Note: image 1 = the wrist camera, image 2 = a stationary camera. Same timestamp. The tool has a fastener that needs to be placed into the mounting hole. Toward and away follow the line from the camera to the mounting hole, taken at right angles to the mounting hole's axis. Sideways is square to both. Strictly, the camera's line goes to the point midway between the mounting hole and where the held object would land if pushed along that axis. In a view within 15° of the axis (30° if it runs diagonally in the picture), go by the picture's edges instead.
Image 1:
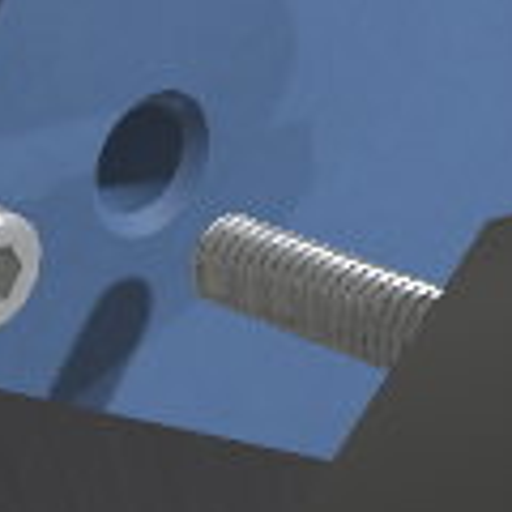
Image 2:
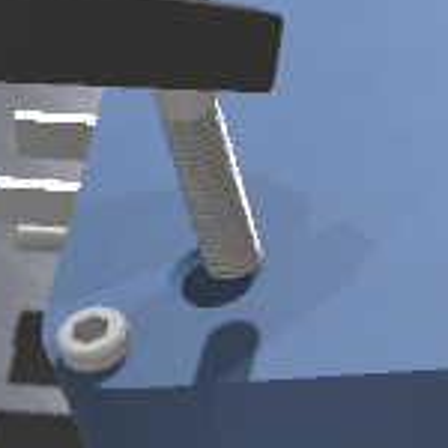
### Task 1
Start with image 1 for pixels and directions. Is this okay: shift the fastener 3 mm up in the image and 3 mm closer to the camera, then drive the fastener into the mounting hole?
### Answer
Not yet. Tilt the fastener's rear end 3° down in the image, pivoting on its tip. Then make that move, and guide it straight in.
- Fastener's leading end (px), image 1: (220, 256)
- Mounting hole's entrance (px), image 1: (153, 164)
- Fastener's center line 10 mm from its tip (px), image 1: (365, 310)
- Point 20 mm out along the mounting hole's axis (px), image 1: (443, 285)
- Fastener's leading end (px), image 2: (233, 261)
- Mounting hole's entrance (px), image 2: (214, 274)
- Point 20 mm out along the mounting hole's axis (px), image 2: (155, 95)
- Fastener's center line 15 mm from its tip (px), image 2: (191, 118)
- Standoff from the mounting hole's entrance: 4 mm
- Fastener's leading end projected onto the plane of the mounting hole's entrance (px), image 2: (244, 297)
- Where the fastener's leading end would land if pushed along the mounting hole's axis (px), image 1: (164, 231)

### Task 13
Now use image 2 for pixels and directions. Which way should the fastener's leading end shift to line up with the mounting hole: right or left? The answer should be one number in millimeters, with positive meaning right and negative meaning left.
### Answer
-2

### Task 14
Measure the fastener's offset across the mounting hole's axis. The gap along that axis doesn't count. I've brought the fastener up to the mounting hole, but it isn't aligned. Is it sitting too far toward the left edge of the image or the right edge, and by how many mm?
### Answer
The right edge, 2 mm

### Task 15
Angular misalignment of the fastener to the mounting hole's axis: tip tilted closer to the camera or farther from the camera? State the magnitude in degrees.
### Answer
Closer, 2°

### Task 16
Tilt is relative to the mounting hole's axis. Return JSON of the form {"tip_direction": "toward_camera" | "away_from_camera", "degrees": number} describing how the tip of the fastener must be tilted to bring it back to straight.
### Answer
{"tip_direction": "away_from_camera", "degrees": 2}
